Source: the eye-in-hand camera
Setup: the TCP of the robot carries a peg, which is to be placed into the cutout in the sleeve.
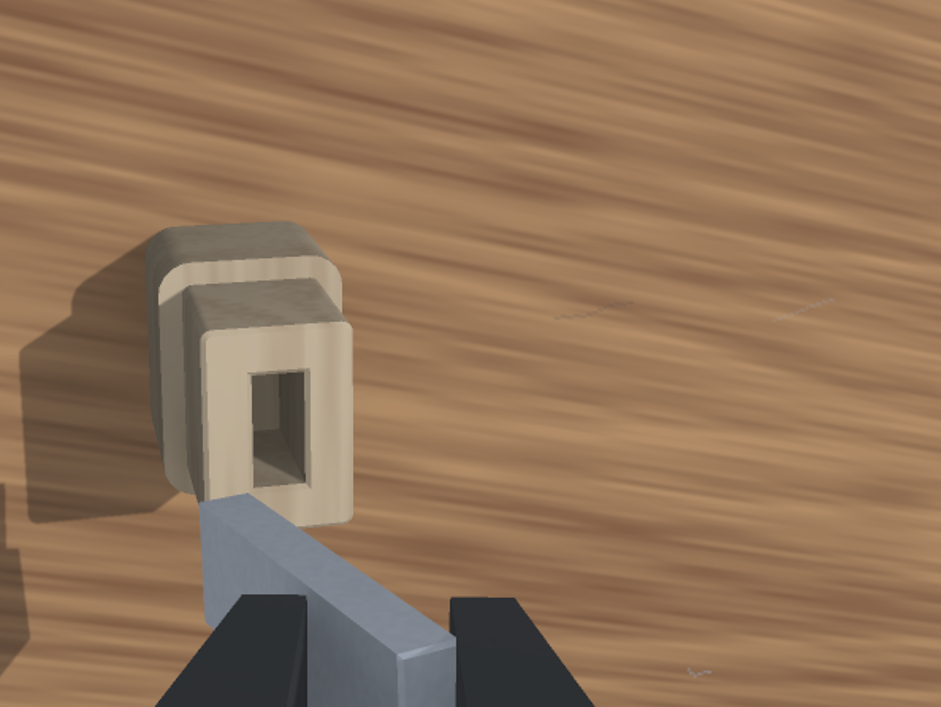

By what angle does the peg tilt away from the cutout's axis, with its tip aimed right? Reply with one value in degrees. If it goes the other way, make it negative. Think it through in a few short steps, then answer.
Tip at (225, 555)
20 mm back along its center line: (344, 653)
If it were straight, that would be at (268, 696)
The difference has a component of 86.4 px right
At about 16.2 px/mm, that's 86.4 / 16.2 = 5.3 mm
Its back end leans asin(5.3 / 20) = 15° that way, so its tip points left
=> -15

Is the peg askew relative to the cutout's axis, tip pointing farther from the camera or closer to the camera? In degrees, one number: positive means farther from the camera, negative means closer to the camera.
1

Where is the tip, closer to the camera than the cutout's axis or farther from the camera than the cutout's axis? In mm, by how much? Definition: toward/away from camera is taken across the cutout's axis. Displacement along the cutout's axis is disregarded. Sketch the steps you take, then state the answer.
Tip at (225, 555), cutout at (279, 431)
Gap along the axis ≈ 8.4 mm
Pushed straight in, it lands at (211, 510)
Its miss has a component of 46.8 px farther from the camera
Scale that way ≈ 11.47 px/mm
Offset = 46.8 / 11.47 = 4.1 mm
=> 4.1 mm farther

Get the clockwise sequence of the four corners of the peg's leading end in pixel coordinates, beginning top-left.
(197, 501), (246, 491), (252, 608), (203, 620)

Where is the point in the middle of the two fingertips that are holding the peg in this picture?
(377, 652)

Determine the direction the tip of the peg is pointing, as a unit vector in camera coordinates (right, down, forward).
[-0.47, -0.12, 0.87]
